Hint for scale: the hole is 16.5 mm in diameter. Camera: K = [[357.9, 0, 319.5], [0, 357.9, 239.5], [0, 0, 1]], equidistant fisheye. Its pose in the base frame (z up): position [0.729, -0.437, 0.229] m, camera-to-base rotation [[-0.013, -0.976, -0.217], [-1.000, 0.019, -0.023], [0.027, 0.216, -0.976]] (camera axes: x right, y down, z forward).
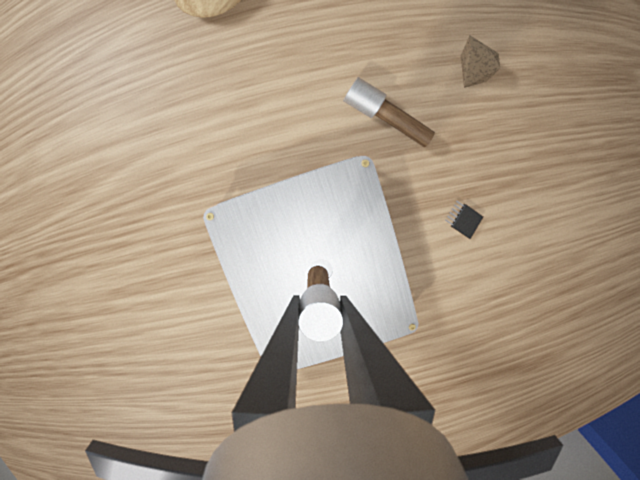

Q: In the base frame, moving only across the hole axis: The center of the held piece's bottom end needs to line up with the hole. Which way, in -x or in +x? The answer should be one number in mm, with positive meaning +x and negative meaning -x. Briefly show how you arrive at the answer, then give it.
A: Move right ≈ 2.6 mm, along [0.07, -1.00, 0.00]
Move away from the camera ≈ 1.2 mm, along [-1.00, -0.07, 0.00]
x: 2.6 × 0.07 + 1.2 × -1.0 = -1.0 mm
Final answer: -1.0
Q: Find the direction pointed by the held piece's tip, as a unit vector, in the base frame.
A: [0.02, 0.00, -1.00]
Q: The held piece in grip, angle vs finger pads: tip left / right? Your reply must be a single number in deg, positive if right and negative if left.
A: 0
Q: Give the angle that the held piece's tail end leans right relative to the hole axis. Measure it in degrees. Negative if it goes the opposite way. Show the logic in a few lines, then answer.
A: Tip at (317, 275)
50 mm back along its center line: (319, 306)
If it were straight, that would be at (319, 305)
The difference has a component of 0.2 px left
At about 1.91 px/mm, that's 0.2 / 1.91 = 0.1 mm
Its tail end leans asin(0.1 / 50) = 0° that way
Final answer: 0
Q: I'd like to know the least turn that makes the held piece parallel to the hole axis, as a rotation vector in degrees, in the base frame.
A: [0, 1, 0]
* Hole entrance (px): (321, 270)
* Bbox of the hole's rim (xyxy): [309, 258, 333, 281]
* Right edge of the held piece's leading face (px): (328, 274)
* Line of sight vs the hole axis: 17 degrees
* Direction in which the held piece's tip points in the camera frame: [-0.03, -0.23, 0.97]
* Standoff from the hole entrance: 14.7 mm
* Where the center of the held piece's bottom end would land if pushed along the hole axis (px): (317, 268)
